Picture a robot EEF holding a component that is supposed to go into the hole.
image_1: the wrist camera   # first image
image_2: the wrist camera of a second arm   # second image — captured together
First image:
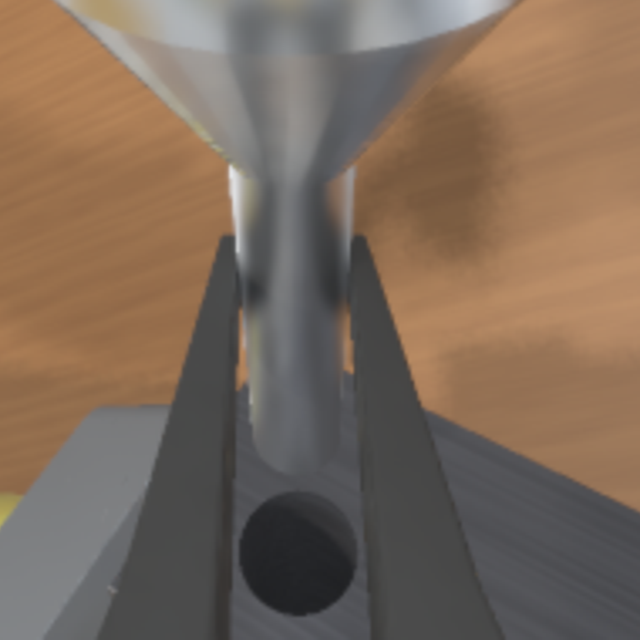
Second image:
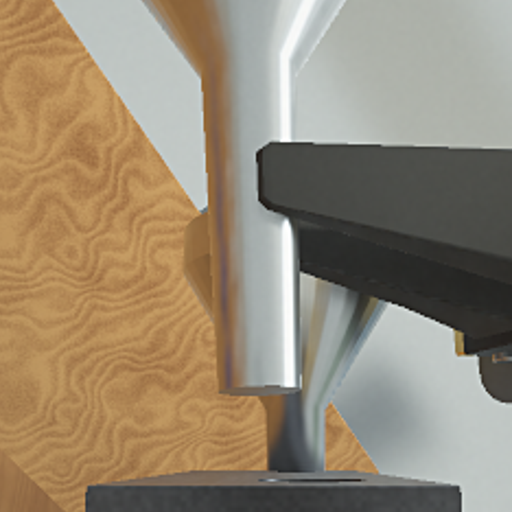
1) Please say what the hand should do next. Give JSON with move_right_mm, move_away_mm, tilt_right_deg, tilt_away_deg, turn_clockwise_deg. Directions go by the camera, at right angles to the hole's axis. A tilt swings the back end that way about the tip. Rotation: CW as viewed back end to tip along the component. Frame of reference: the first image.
{"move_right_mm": -1.1, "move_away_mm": -7.9, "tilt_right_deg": -2, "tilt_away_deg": -1, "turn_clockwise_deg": 0}
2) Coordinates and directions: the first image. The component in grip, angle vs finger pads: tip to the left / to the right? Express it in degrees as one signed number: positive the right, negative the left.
0
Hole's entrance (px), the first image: (298, 550)
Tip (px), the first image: (296, 432)
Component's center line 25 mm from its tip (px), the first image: (294, 295)
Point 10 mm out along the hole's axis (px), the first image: (293, 503)
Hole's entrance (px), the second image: (311, 480)
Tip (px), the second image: (259, 391)
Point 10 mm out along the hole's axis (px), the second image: (310, 408)
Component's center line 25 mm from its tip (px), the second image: (253, 220)
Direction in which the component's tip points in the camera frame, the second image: [0.04, 0.98, -0.21]
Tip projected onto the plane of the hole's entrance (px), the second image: (259, 481)
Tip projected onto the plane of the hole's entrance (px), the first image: (301, 489)
